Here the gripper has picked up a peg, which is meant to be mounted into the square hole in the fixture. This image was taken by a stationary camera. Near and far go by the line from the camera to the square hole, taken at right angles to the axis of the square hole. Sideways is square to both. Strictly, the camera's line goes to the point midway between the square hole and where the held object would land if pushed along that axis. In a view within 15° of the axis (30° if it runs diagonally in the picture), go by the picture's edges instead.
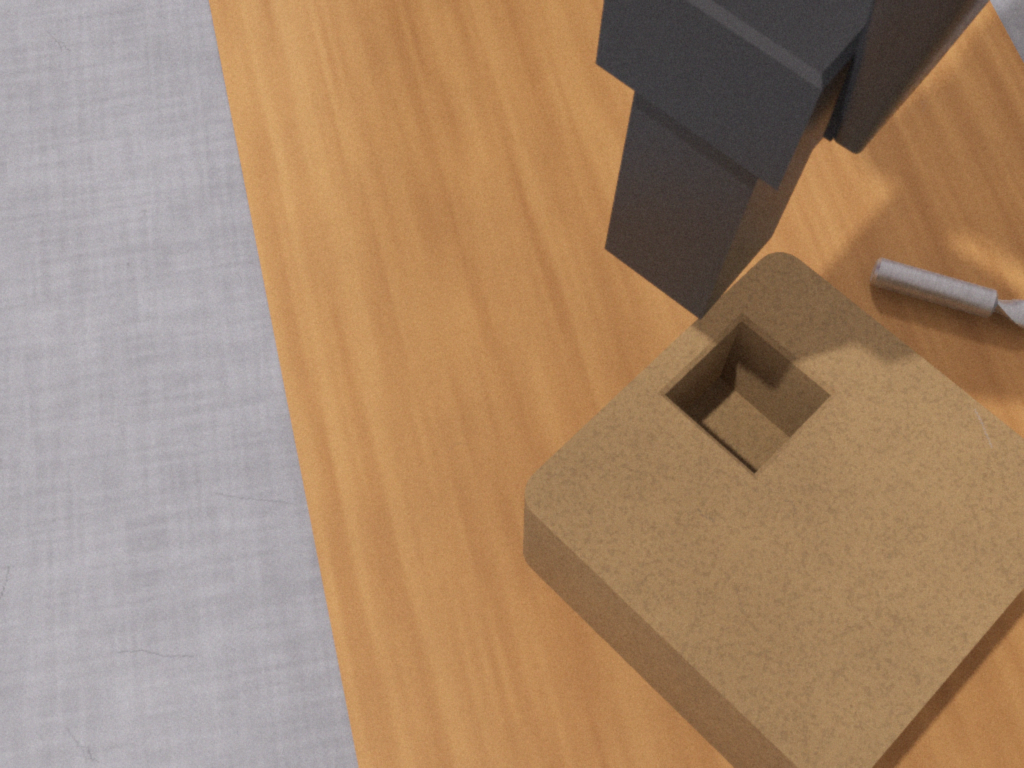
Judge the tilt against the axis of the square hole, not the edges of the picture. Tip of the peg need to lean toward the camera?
Yes
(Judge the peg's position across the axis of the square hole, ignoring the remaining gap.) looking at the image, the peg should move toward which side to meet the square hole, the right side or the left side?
the right side
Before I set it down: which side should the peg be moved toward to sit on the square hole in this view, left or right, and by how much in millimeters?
Right, 19 millimeters
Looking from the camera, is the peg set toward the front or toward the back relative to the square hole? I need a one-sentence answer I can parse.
It is set toward the back.
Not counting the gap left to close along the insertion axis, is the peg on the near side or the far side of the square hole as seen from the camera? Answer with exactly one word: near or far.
far
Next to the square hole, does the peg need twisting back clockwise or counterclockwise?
clockwise
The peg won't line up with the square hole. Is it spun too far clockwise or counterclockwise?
It's spun 5° too far counterclockwise.
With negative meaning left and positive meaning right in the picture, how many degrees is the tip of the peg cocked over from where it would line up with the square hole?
-2°
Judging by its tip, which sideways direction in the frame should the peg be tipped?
Right
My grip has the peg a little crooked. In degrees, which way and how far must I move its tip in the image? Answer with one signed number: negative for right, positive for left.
-2°
